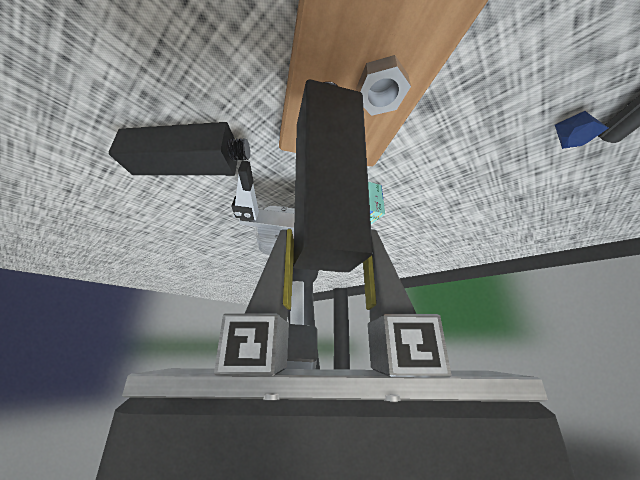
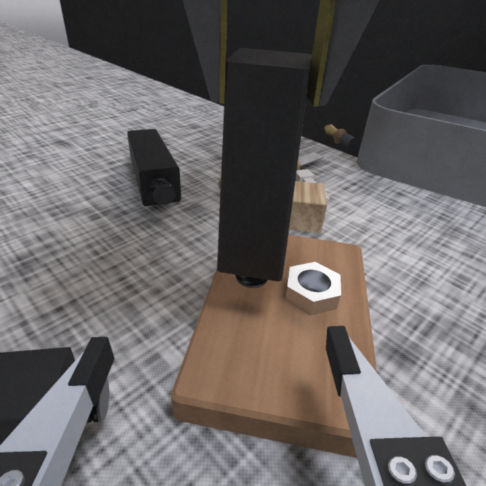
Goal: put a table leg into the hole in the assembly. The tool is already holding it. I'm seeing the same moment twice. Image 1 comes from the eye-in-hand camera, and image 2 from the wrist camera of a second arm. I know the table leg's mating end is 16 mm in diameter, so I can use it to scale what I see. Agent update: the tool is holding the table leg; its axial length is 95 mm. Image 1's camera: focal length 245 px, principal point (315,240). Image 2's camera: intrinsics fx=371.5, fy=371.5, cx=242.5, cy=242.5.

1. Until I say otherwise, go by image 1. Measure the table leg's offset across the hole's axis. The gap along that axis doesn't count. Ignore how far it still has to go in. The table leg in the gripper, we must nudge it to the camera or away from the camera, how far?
Away from the camera, 7 mm.
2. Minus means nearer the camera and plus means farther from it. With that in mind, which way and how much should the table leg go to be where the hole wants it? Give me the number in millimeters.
+7 mm
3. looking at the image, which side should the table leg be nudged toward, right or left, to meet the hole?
right
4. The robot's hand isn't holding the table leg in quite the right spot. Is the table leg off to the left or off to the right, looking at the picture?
It's off to the left.
